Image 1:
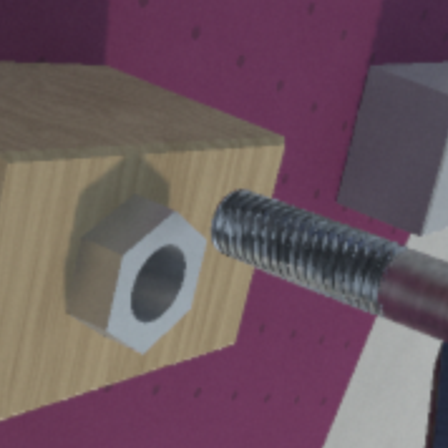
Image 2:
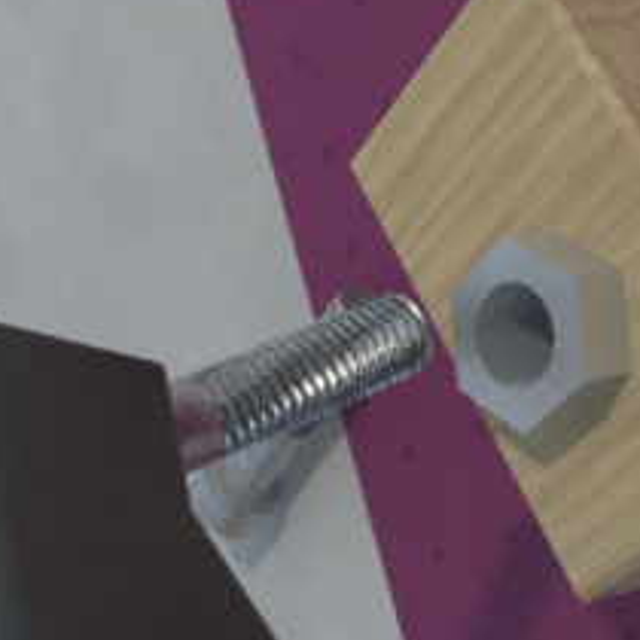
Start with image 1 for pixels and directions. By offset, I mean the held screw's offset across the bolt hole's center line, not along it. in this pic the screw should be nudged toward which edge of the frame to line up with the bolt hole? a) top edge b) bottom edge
b

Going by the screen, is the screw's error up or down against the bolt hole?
The error is up on the screen.

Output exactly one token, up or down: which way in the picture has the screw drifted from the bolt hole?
up

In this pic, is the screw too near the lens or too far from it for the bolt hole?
Too far

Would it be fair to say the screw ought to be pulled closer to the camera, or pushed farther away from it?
pulled

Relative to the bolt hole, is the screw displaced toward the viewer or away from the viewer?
Away from the viewer

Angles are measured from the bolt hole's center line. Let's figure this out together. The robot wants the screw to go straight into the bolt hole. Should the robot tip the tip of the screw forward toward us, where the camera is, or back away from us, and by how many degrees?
Forward toward us, 11 degrees.

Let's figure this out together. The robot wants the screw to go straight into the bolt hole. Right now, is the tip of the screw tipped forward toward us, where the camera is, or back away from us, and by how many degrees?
Back away from us, 11 degrees.

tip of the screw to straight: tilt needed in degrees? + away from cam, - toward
-11°
